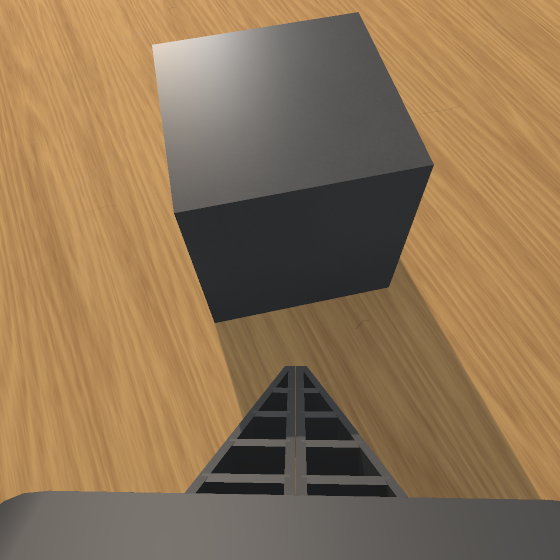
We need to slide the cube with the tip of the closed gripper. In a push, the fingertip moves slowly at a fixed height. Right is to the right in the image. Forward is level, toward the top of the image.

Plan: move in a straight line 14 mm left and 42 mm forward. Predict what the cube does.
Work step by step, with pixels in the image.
The push goes from (295, 376) to (250, 254).
In the image, it goes mostly up.
The center of mass is at (281, 177). Projected to the push's height, it's at (283, 212).
The push's line passes left of the center of mass.
Pushing up, left of the center of mass, turns it clockwise.
Answer: It slides, and turns clockwise by about 15° (seen from above).
